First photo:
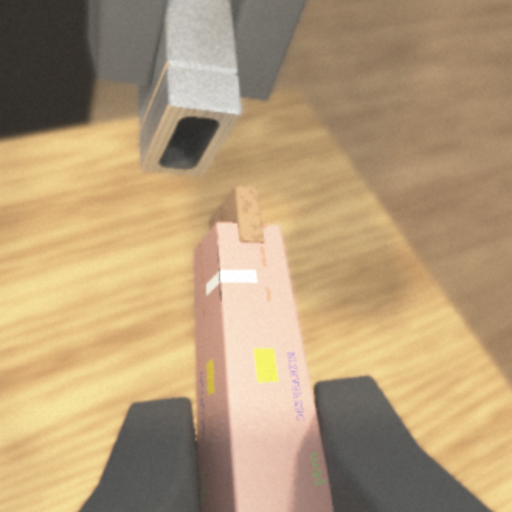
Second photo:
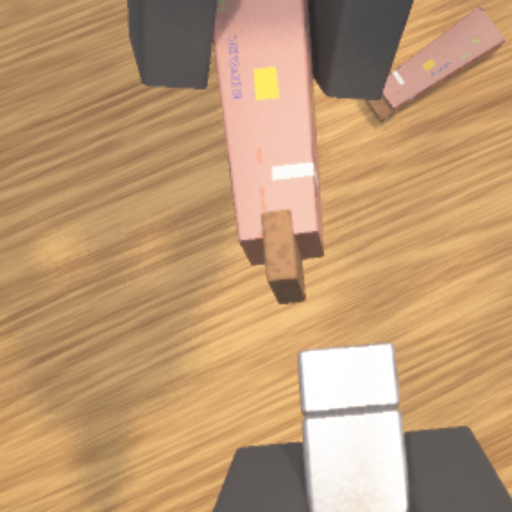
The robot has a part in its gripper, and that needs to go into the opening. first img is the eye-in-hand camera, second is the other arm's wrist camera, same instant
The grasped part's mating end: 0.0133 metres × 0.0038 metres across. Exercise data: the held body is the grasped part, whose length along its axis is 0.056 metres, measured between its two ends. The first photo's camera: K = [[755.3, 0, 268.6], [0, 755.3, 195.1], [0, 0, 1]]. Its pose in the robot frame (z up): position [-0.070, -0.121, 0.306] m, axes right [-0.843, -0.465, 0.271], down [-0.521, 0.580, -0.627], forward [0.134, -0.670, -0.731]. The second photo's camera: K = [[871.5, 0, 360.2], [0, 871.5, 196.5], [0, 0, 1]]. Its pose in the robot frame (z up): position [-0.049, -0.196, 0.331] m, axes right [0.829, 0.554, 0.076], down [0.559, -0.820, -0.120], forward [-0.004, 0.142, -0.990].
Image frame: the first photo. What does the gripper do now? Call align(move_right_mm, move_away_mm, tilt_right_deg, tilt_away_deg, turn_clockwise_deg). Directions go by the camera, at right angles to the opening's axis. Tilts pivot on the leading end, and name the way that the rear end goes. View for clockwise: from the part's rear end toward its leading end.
align(-6.1, -3.0, -1, -2, -2)
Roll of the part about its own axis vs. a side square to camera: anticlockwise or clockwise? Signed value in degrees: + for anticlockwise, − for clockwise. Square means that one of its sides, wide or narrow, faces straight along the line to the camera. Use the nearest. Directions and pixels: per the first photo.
-22
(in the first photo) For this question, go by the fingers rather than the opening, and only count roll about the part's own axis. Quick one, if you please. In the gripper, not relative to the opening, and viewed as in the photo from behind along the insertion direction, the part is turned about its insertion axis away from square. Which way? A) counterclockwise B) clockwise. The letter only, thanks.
B
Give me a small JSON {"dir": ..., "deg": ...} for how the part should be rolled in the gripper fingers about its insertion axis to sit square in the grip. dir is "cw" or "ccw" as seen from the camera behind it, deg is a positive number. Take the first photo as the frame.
{"dir": "ccw", "deg": 22}
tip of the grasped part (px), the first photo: [232, 204]
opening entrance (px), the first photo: [188, 144]
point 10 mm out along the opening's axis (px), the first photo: [191, 202]
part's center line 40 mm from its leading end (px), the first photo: [260, 479]
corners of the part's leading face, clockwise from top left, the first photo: [235, 185], [258, 187], [229, 220], [208, 219]
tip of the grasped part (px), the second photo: [287, 291]
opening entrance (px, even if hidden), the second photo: [346, 358]
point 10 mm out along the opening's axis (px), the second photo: [339, 280]
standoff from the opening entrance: 9.3 mm
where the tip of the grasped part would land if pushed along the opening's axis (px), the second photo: [292, 365]
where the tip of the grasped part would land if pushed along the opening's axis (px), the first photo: [227, 151]
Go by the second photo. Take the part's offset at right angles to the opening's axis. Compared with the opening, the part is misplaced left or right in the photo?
Left
